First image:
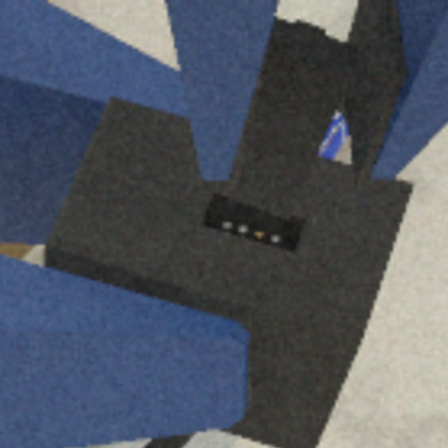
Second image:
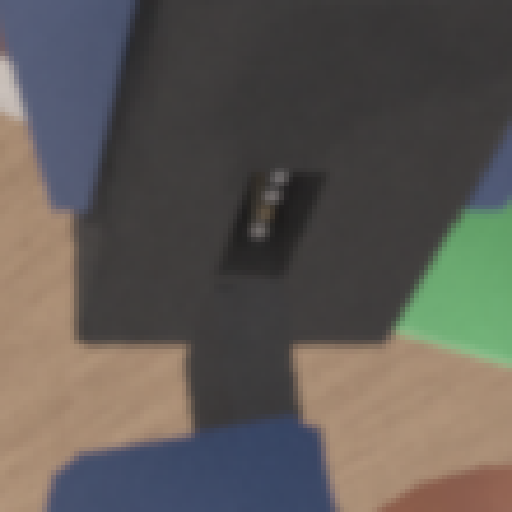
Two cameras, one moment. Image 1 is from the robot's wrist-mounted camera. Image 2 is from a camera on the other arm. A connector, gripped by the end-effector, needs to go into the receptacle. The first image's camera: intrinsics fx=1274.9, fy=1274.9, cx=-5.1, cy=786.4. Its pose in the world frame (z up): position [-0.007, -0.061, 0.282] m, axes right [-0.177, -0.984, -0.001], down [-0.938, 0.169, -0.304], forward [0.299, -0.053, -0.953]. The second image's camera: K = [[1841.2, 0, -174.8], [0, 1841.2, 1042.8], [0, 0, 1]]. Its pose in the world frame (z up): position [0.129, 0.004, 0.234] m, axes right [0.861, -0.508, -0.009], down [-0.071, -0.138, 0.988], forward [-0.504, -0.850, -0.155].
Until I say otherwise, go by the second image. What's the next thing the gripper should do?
Swing the connector's rear end 6° to the left and 7° toward the viewer, pivoting on its leading end. Shift the connector 3 mm to the right and 2 mm away from the viewer. Then slide it straight in.

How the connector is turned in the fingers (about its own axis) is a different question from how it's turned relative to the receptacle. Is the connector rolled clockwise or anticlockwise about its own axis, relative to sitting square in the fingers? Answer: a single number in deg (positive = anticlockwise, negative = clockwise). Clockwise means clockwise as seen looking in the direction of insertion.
-20
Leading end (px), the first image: (246, 191)
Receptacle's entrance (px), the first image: (253, 222)
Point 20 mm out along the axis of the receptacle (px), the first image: (291, 80)
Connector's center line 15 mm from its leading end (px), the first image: (293, 71)
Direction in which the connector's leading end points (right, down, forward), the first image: [-0.13, 0.39, 0.91]
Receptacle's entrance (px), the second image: (269, 225)
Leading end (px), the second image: (229, 317)
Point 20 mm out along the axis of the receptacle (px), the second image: (280, 501)
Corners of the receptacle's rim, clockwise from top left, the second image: (251, 173), (328, 173), (285, 273), (214, 273)
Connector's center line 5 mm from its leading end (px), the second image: (240, 389)
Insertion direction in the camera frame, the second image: [0.00, -0.99, 0.16]
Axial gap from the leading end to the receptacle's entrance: 8 mm
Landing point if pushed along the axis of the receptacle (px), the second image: (226, 213)
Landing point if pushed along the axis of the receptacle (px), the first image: (234, 240)

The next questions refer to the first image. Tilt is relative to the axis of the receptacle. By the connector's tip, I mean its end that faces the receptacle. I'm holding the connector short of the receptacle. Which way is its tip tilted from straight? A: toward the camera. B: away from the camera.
A

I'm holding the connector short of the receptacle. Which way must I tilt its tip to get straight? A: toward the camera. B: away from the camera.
B
